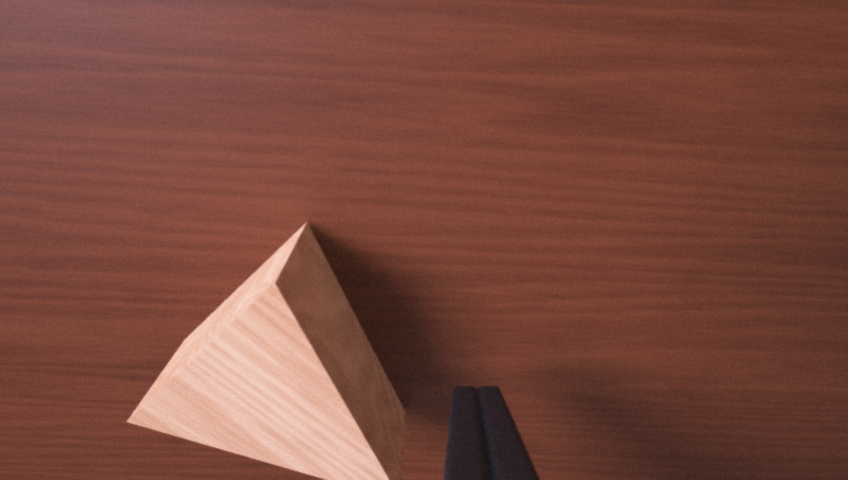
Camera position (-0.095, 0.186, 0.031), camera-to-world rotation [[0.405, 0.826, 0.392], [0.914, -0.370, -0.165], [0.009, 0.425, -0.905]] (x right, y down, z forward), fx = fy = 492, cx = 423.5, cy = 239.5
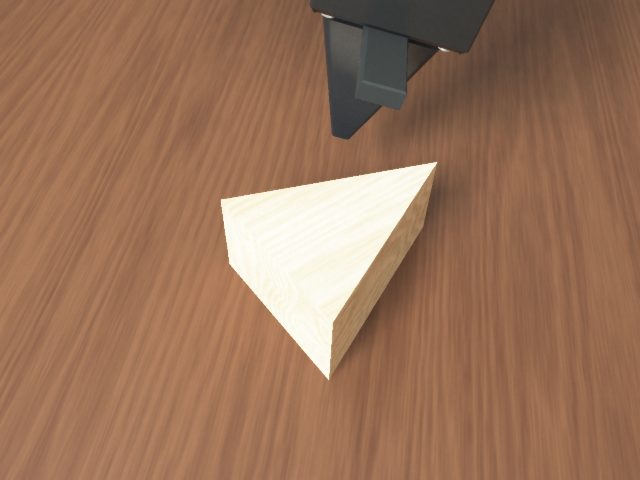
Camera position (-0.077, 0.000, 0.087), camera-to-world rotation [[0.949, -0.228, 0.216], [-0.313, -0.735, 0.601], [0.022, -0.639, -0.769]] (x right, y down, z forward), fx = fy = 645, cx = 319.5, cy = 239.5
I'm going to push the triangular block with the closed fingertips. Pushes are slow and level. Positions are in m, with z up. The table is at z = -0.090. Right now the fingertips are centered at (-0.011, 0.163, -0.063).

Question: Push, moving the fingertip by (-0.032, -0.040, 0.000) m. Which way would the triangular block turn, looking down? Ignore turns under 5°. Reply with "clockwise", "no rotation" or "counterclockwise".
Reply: counterclockwise

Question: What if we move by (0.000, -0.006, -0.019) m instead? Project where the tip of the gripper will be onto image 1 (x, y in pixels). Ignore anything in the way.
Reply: (449, 350)

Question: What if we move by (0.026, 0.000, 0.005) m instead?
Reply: (513, 474)
